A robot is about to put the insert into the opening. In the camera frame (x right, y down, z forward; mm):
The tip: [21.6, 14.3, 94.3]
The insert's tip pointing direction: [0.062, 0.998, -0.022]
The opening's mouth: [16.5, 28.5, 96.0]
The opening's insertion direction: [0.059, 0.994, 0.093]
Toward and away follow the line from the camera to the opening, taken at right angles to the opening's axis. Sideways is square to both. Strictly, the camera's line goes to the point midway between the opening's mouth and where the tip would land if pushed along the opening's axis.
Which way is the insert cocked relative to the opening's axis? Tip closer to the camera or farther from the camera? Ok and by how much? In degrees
Closer, 6°

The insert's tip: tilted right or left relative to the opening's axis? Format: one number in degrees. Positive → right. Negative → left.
1

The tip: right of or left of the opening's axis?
Right
